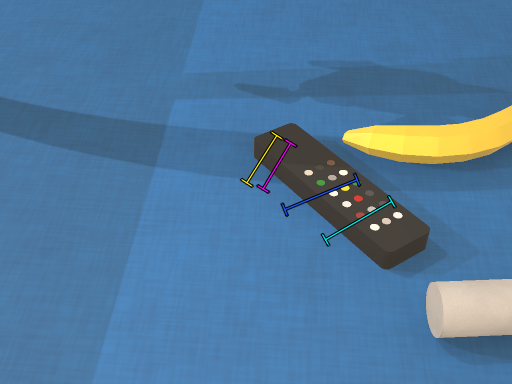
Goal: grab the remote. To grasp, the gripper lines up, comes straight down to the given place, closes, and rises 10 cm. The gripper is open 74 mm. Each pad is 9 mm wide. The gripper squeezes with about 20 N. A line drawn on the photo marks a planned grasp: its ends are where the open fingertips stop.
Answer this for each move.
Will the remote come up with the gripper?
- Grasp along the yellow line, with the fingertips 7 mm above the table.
No.
